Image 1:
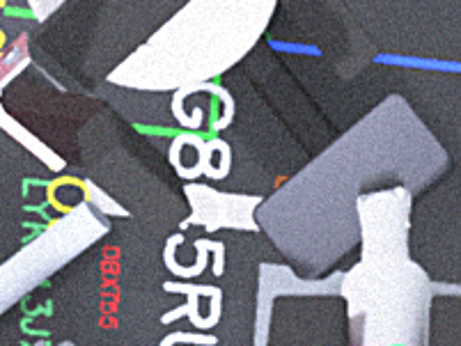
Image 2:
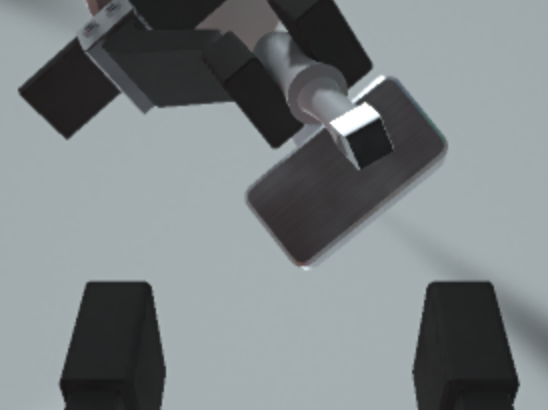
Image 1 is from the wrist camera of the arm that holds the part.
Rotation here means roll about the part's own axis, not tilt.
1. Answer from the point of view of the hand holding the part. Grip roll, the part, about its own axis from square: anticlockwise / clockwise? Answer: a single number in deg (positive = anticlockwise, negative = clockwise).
11

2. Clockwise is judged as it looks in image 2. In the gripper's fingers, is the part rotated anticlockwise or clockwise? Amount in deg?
clockwise, 11 degrees

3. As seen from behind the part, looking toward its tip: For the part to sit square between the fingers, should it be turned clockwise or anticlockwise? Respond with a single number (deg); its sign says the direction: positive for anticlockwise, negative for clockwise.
-11
